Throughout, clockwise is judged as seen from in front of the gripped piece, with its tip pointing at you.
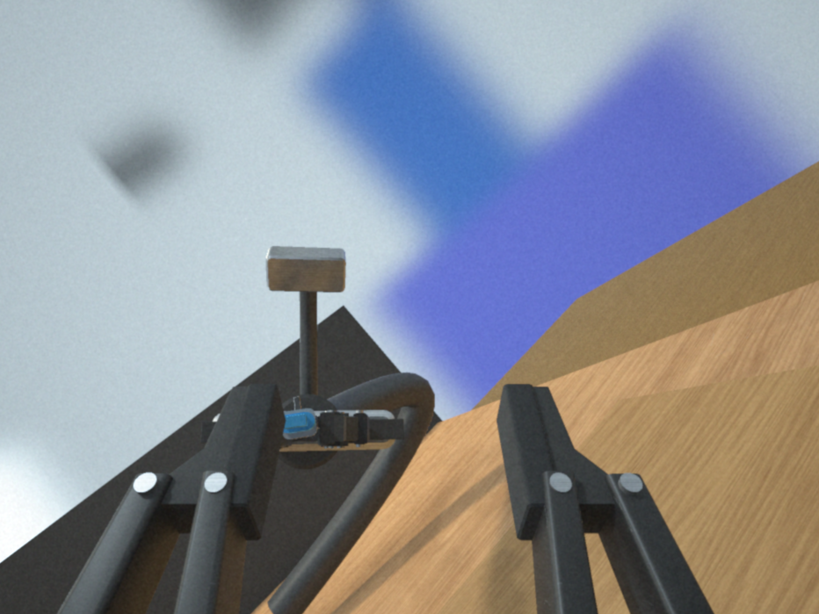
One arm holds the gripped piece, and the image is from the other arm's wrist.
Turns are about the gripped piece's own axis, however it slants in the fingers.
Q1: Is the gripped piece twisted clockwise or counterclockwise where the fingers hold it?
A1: counterclockwise
